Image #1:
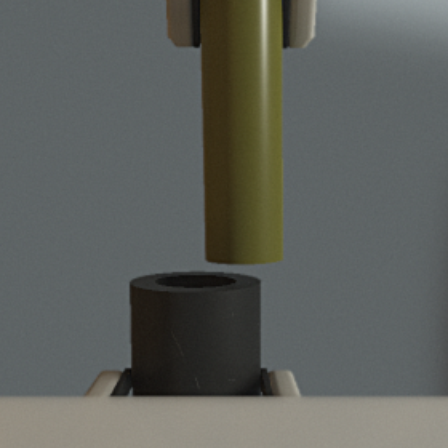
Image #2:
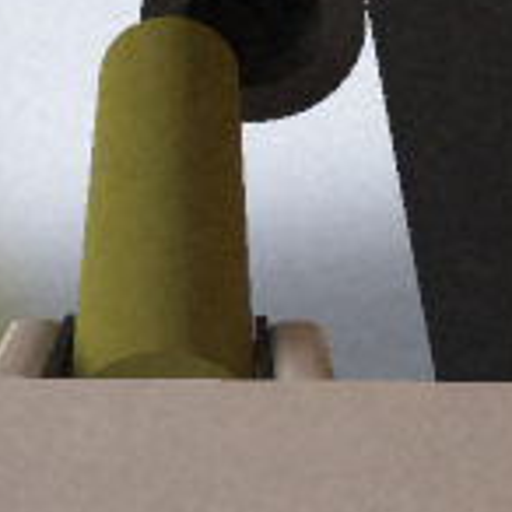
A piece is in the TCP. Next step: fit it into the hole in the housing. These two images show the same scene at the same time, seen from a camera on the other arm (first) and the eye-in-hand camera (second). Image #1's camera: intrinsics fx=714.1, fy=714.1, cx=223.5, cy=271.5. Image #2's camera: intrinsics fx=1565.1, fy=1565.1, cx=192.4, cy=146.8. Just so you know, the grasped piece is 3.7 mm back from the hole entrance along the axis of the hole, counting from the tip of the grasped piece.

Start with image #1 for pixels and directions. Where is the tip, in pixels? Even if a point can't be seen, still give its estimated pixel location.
(244, 259)
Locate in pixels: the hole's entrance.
(195, 280)
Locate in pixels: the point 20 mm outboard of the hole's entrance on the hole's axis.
(194, 179)
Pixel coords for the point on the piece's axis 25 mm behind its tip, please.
(242, 134)
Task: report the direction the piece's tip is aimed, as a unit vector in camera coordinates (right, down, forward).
[0.02, 0.99, 0.15]
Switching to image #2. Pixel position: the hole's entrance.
(253, 26)
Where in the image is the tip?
(168, 78)
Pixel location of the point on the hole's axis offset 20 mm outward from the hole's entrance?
(257, 118)
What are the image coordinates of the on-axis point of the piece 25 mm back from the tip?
(166, 203)
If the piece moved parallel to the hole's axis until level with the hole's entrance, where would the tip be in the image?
(169, 62)
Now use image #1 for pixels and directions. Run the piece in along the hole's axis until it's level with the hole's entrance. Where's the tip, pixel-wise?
(244, 277)
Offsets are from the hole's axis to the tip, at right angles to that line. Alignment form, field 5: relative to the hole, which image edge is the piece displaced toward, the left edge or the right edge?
Right edge
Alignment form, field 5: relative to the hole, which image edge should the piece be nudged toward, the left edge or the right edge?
Left edge
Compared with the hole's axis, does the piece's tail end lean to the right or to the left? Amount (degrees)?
0.9° left
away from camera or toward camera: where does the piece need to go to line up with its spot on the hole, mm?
toward camera, 4 mm
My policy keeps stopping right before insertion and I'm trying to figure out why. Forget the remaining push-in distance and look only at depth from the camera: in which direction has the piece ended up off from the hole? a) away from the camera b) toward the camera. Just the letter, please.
a
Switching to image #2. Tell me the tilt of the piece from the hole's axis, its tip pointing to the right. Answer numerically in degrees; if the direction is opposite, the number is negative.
-0.9
